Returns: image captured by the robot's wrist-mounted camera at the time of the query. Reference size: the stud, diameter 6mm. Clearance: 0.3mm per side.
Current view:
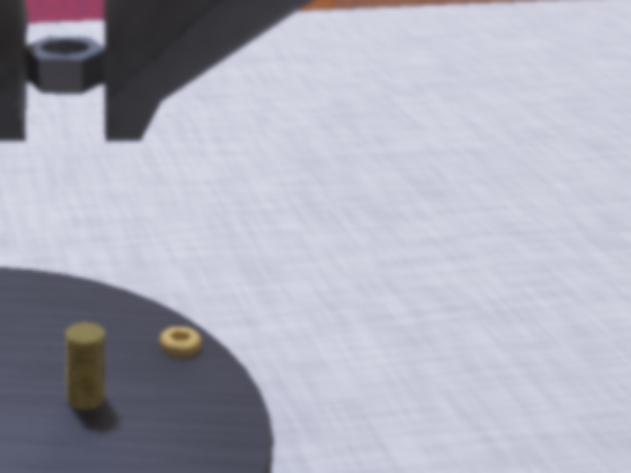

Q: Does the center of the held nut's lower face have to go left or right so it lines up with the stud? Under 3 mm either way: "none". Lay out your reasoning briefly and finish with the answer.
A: Leading end at x=65, y=83, stud at x=85, y=332
Gap along the axis ≈ 38.7 mm
Pushed straight on, it lands at x=68, y=331
Its miss has a component of 16.2 px left
Scale that way ≈ 6.74 px/mm
Offset = 16.2 / 6.74 = 2.4 mm
=> none
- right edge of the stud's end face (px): x=104, y=331
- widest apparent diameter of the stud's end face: 39 px
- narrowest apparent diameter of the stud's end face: 20 px
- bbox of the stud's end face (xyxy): [65, 322, 104, 342]
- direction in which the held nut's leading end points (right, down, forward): [0.00, 0.89, 0.45]
